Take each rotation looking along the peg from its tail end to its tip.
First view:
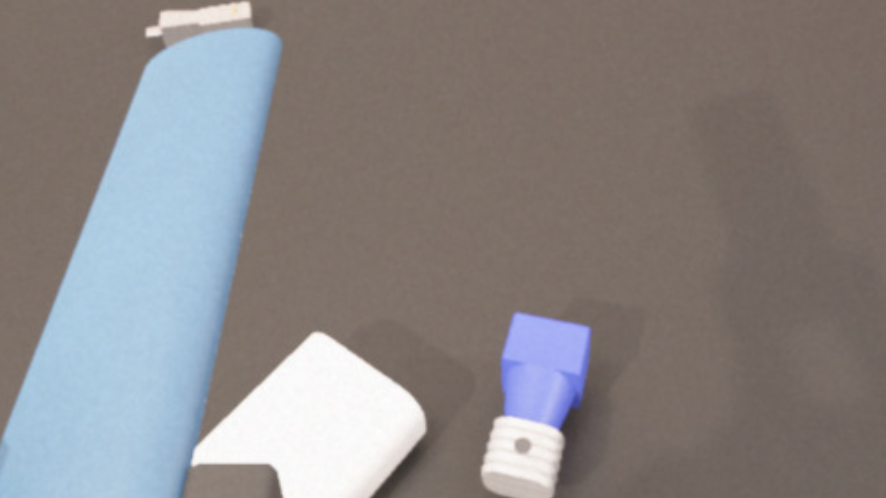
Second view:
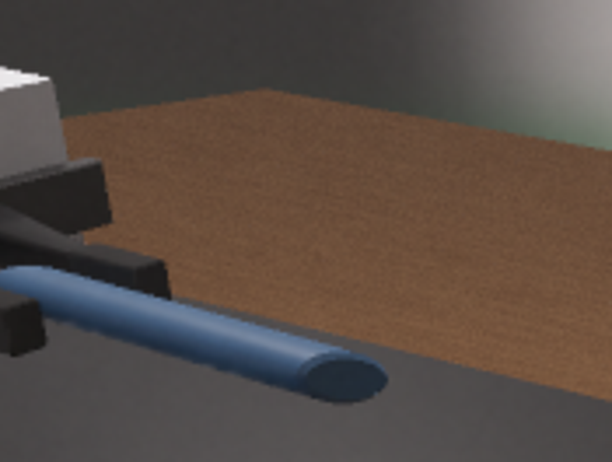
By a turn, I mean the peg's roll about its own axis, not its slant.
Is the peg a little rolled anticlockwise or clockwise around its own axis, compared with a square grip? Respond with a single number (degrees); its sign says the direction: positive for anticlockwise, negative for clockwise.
20
